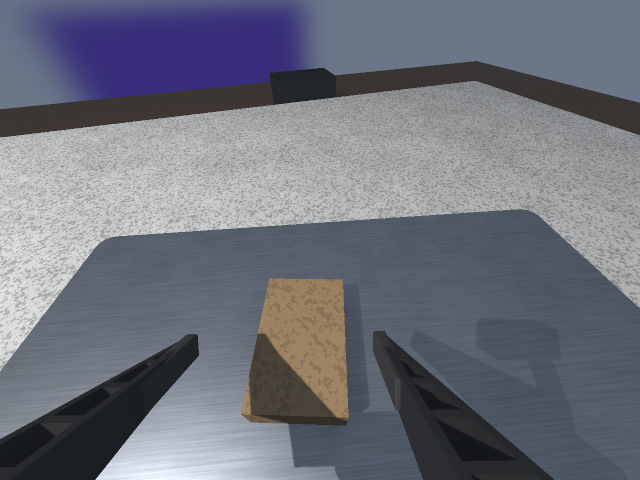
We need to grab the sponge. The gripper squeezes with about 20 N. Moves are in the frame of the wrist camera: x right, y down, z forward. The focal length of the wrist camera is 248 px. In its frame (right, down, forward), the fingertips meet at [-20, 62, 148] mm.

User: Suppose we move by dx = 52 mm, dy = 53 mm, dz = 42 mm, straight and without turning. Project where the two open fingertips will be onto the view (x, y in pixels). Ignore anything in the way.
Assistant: [293, 390] and [429, 388]

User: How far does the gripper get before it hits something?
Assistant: About 49 mm

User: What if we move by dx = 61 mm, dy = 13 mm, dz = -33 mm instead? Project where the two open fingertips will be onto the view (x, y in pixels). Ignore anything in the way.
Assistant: [294, 403] and [520, 400]

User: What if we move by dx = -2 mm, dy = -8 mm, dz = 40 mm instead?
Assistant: [222, 312] and [359, 309]

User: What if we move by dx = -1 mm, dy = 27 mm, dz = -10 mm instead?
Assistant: [188, 400] and [375, 397]

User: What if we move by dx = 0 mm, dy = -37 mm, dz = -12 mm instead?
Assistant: [188, 286] and [377, 282]

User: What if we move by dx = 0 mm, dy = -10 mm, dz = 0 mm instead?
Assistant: [198, 328] and [373, 325]

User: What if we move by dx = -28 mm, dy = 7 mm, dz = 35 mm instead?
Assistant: [183, 334] and [324, 332]

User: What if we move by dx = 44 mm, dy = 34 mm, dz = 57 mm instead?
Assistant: [285, 357] and [411, 354]
